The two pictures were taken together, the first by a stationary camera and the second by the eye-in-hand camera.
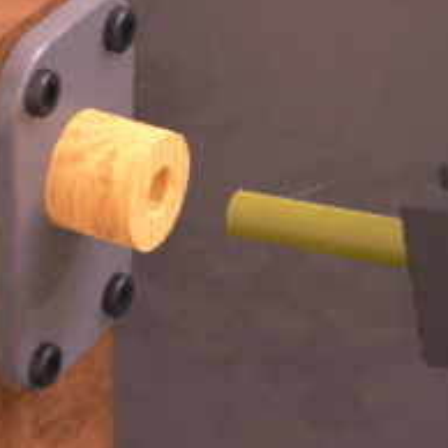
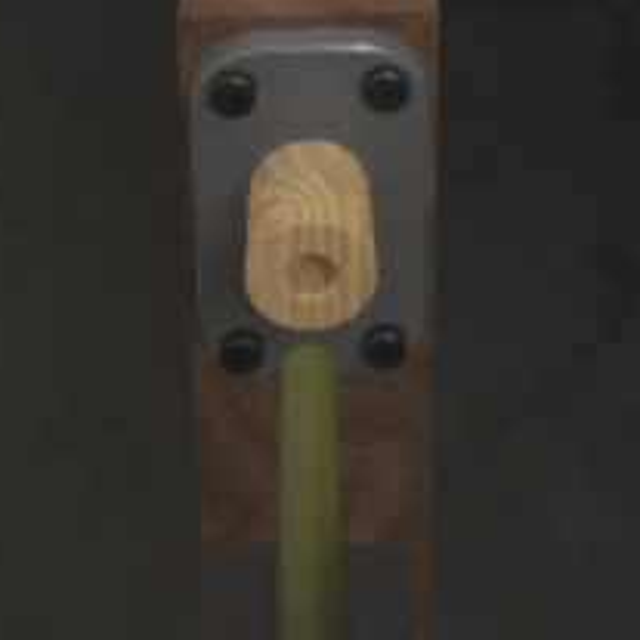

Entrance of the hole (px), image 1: (159, 192)
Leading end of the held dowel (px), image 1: (236, 213)
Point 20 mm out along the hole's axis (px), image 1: (308, 236)
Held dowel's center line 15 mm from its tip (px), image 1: (352, 234)
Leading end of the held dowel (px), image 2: (307, 368)
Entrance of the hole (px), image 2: (311, 277)
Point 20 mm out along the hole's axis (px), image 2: (313, 470)
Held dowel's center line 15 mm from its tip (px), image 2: (309, 519)
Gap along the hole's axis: 11 mm
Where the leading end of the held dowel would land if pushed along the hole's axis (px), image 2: (307, 273)
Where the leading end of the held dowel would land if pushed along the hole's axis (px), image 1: (158, 190)

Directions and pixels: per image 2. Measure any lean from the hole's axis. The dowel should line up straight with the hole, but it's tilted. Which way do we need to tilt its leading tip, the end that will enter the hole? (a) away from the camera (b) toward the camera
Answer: b

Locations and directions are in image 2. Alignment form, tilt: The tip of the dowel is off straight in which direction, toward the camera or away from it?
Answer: The tip is off straight by 7° away from the camera.

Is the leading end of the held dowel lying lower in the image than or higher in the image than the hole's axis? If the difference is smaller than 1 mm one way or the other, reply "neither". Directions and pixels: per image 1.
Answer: neither
